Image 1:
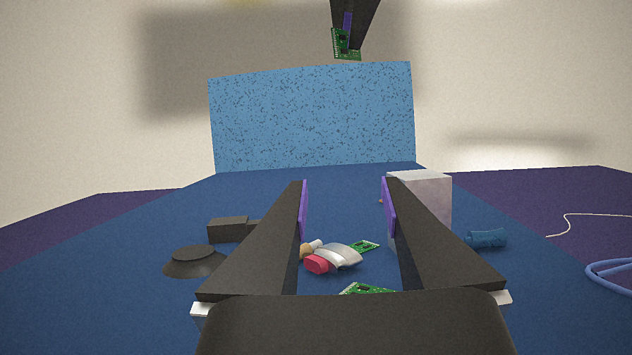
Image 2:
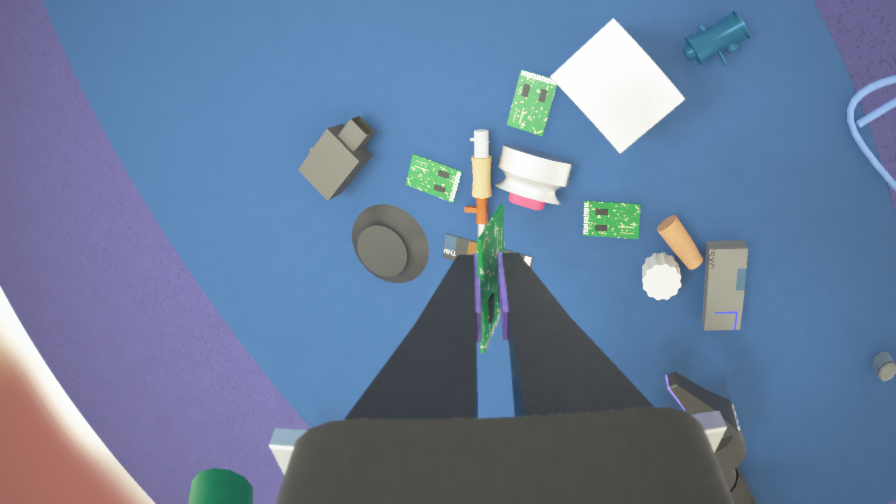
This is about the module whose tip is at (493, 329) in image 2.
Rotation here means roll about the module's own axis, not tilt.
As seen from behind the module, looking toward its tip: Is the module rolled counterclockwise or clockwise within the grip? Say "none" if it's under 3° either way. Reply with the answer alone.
clockwise
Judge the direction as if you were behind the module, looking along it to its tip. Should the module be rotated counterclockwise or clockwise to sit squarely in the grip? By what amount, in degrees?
counterclockwise, 17.5°
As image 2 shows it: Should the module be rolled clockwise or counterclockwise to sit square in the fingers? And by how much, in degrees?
counterclockwise, 17.5°
